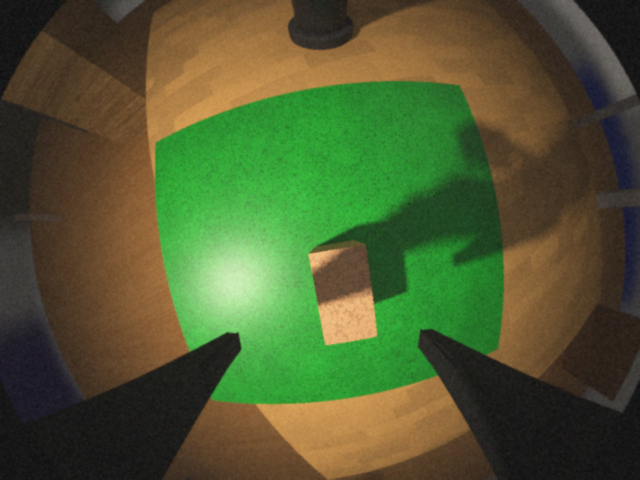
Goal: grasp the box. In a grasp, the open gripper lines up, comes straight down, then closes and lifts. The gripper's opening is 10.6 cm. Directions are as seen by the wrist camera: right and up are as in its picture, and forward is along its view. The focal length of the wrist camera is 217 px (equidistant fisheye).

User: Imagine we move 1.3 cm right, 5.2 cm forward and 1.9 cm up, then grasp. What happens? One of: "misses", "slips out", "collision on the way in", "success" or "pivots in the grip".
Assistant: success

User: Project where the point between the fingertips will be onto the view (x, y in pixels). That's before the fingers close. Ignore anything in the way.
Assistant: (343, 291)

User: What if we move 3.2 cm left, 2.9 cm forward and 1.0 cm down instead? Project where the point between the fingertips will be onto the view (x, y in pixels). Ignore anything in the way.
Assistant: (282, 337)

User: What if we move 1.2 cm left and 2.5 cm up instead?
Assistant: (306, 303)
